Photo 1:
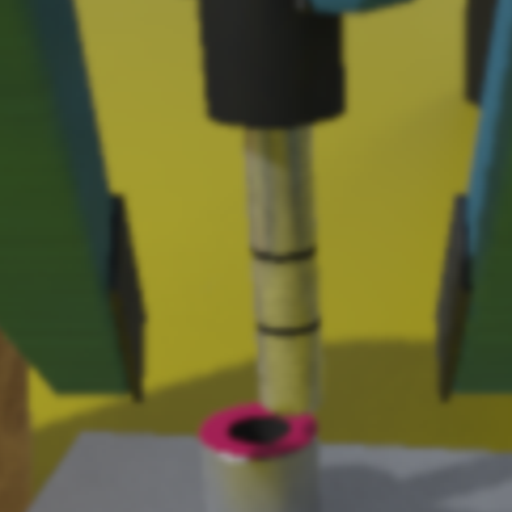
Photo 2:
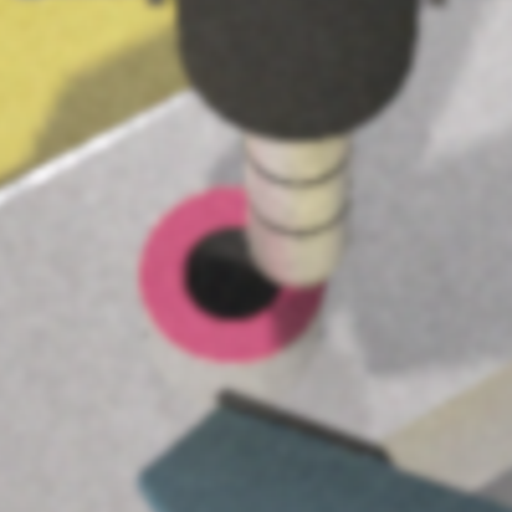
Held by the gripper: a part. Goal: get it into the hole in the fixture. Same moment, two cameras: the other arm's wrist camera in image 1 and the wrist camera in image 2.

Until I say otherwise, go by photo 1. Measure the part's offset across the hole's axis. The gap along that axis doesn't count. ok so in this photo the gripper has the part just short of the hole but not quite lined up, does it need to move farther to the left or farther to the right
farther to the left
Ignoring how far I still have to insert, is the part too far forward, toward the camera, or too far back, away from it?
It's too far forward.
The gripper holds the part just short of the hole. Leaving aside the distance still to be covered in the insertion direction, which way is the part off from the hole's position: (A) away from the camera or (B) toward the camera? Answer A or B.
B
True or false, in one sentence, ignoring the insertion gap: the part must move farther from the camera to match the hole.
True, it must move farther from the camera.
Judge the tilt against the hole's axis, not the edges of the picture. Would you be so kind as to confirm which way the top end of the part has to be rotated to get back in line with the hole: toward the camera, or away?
Toward
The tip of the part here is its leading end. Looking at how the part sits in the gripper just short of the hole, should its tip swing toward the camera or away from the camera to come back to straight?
Its tip should swing 2° away from the camera.
